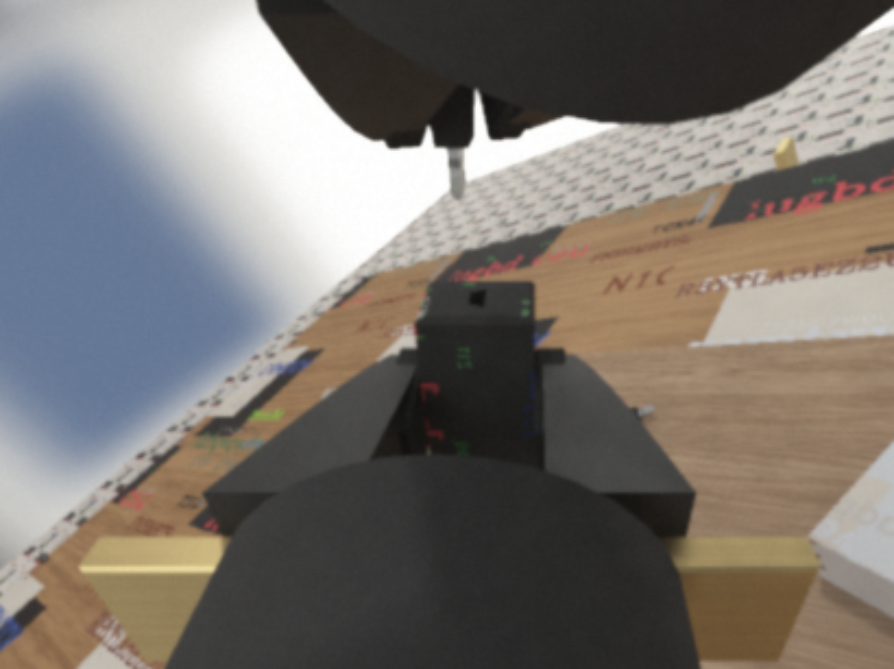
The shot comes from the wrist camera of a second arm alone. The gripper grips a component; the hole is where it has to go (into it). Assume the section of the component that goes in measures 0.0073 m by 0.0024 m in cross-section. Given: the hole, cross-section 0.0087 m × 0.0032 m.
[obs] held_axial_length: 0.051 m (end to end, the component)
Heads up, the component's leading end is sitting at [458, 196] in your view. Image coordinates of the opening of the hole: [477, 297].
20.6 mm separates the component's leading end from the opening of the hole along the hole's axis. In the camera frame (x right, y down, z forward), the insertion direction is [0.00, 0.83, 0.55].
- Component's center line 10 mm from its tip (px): [454, 138]
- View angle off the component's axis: 74°
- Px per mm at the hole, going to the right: 5.0
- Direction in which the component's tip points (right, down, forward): [0.00, 0.83, 0.56]
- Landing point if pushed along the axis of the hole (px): [465, 300]
